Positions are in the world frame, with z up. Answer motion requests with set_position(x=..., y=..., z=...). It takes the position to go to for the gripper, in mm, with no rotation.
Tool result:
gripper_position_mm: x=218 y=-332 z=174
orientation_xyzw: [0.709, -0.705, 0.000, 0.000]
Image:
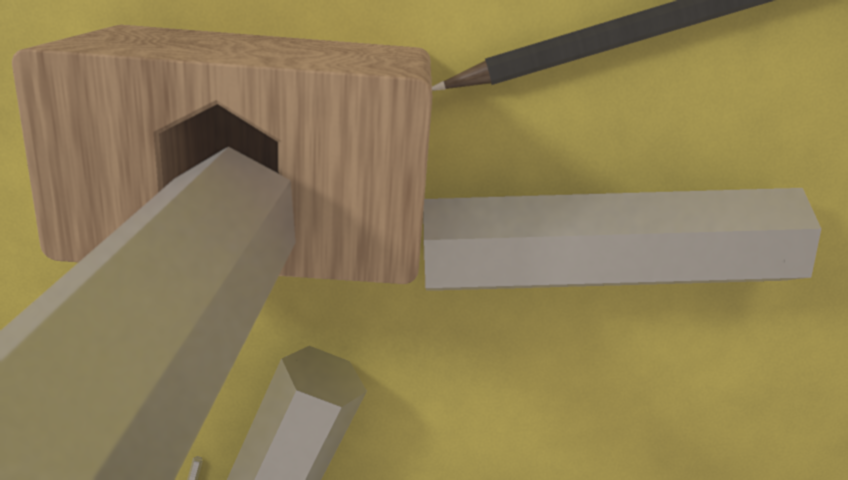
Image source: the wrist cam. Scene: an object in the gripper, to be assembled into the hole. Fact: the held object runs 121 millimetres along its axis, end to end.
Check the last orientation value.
[0.709, -0.705, 0.000, 0.000]
